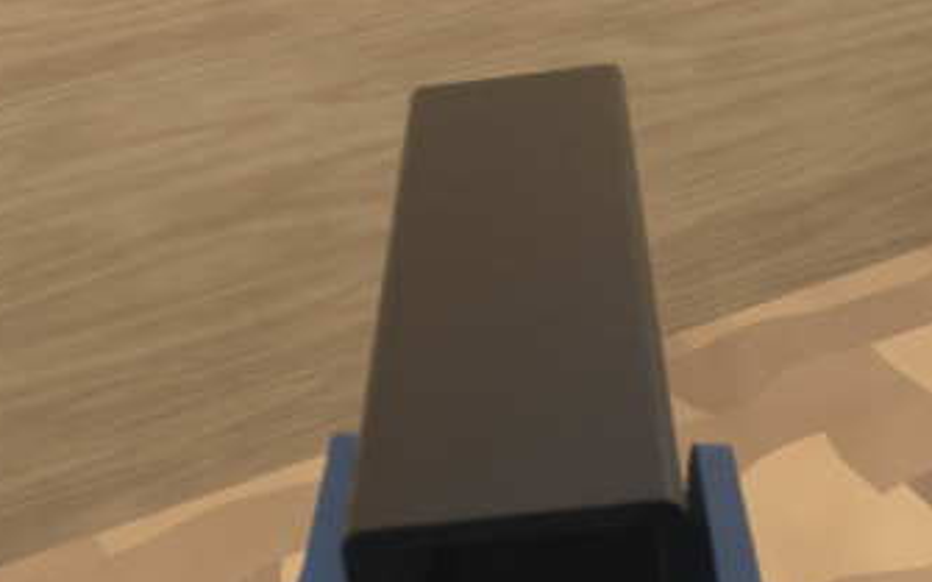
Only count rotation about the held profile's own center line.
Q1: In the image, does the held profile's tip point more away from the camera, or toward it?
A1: away
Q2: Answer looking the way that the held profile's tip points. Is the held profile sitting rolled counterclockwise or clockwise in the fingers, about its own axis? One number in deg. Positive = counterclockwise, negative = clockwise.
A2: 9
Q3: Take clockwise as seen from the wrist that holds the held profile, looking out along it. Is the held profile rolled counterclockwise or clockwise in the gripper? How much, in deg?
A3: 9° counterclockwise
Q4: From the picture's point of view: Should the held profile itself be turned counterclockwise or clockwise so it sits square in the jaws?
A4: clockwise
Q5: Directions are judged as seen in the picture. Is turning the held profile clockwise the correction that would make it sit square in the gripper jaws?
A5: yes
